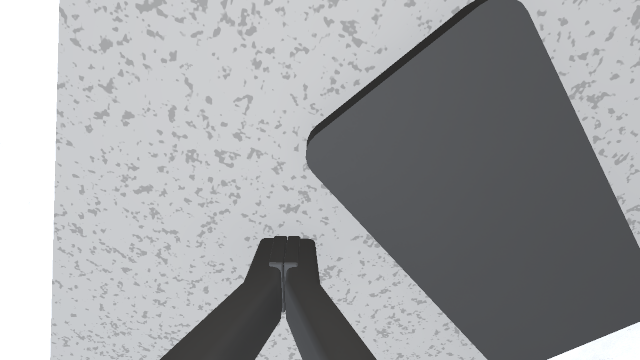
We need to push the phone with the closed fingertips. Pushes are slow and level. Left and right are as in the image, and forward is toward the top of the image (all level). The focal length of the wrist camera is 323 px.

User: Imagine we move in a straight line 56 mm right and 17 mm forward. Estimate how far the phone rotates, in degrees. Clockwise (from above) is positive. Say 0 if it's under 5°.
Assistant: 15

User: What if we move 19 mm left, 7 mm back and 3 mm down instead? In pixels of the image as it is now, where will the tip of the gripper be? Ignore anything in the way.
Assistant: [243, 267]

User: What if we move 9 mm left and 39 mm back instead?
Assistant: [271, 326]

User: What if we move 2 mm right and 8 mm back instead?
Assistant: [293, 275]
